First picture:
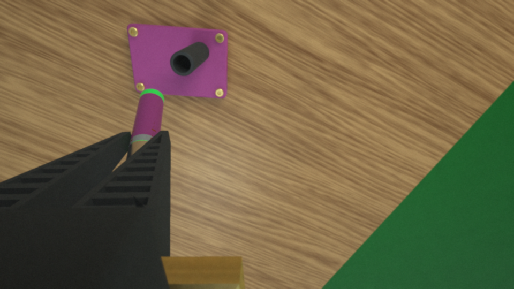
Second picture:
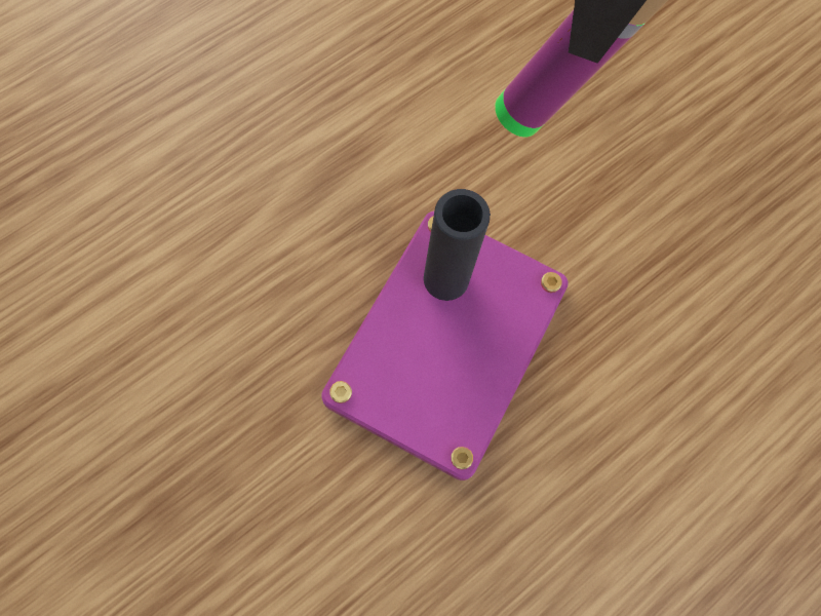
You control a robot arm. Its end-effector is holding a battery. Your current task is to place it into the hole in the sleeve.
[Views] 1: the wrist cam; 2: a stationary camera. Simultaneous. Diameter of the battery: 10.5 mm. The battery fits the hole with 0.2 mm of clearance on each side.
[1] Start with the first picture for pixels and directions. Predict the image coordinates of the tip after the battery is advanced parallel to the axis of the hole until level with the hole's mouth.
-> [182, 73]

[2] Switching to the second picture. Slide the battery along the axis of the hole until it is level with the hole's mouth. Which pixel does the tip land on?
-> [482, 222]

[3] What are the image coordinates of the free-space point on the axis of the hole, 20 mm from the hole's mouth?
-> [471, 177]

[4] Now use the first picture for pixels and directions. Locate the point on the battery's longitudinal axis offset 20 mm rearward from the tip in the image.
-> [147, 126]

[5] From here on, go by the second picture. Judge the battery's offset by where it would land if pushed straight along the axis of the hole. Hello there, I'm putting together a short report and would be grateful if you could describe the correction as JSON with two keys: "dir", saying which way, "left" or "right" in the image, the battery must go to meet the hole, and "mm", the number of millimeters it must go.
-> {"dir": "left", "mm": 6}

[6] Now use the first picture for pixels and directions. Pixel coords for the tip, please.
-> [152, 98]

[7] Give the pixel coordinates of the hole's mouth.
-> [181, 64]

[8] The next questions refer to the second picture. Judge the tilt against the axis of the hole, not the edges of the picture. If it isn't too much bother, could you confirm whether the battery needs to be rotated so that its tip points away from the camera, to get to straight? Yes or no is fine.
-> Yes

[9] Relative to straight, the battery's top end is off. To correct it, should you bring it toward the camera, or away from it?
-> toward

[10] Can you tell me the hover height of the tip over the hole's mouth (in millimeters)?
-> 51

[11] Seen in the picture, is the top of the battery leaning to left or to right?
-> right

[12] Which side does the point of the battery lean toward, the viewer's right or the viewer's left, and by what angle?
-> The viewer's left, 20°

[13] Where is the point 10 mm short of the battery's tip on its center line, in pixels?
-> [543, 86]

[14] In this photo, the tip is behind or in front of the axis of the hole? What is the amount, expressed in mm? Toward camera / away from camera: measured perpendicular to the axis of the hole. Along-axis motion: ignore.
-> 1 mm in front

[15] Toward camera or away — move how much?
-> 1 mm away from the camera.

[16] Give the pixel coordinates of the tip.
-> [516, 115]

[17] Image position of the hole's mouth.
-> [462, 213]

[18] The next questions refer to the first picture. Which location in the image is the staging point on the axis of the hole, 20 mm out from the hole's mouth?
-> [171, 70]
